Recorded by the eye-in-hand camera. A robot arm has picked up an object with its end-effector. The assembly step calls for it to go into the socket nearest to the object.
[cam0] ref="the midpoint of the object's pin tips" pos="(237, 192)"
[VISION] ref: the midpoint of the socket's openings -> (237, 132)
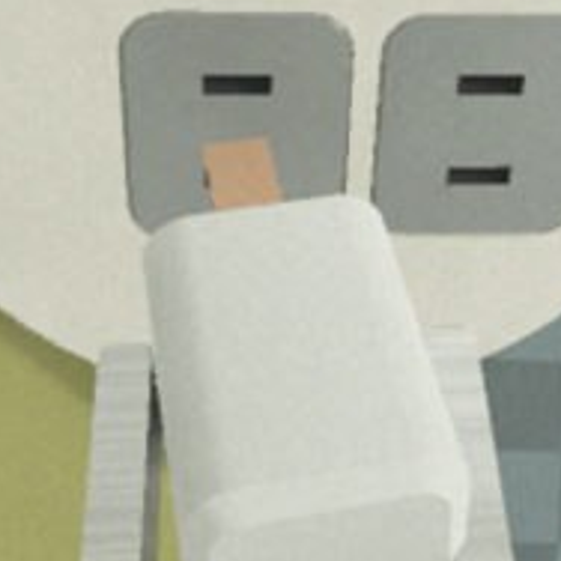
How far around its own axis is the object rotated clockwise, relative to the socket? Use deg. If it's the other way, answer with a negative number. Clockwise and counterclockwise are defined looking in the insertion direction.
-3
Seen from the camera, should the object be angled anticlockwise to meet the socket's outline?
No
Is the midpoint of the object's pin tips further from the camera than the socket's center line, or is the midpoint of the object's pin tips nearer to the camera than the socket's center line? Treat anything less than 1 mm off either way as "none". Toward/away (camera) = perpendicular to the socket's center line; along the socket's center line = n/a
nearer
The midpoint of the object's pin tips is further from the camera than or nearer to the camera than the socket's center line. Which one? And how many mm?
nearer, 1 mm
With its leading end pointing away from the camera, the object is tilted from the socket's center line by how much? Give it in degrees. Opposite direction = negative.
-3
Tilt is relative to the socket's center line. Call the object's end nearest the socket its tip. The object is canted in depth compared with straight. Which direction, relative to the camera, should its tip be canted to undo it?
Away from the camera
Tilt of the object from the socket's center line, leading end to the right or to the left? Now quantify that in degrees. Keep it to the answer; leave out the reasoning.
left, 8 degrees
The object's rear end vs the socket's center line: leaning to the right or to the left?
right
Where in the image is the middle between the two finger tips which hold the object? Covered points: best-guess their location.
(289, 367)
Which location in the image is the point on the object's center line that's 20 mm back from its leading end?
(269, 333)
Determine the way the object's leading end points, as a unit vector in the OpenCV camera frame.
[-0.23, -0.62, 0.75]
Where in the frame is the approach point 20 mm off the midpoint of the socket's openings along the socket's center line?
(238, 250)
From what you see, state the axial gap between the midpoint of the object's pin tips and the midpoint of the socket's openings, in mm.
12 mm
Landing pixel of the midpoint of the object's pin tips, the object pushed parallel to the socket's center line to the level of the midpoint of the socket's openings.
(236, 122)
